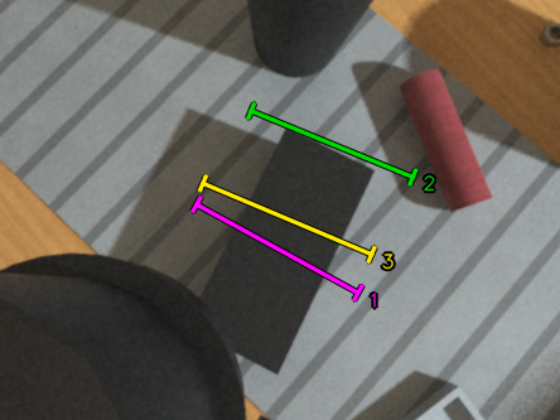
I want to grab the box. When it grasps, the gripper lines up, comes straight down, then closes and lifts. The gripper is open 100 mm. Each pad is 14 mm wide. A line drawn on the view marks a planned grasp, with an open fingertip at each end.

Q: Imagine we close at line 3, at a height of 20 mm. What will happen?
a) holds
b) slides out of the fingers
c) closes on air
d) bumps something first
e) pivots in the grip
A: a
